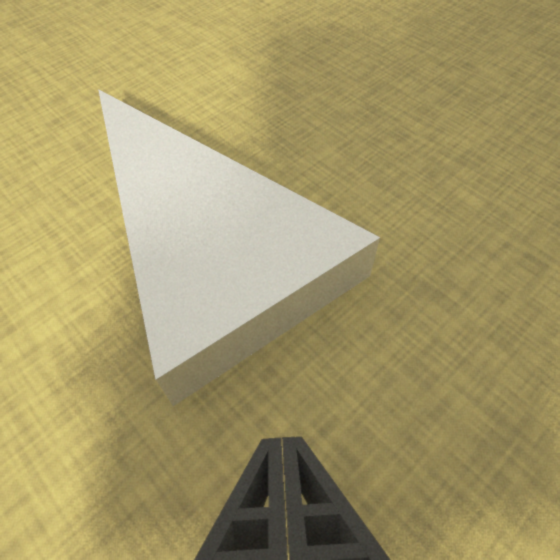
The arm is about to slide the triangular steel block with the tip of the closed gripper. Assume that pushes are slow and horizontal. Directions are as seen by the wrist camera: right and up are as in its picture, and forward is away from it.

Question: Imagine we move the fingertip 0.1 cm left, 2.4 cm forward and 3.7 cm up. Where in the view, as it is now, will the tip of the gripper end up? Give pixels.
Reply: (277, 291)

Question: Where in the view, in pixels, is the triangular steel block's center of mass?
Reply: (208, 234)

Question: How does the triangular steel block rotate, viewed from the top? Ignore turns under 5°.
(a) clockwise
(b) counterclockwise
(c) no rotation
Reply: b

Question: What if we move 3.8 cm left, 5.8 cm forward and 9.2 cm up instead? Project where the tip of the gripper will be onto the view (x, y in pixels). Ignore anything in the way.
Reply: (174, 132)
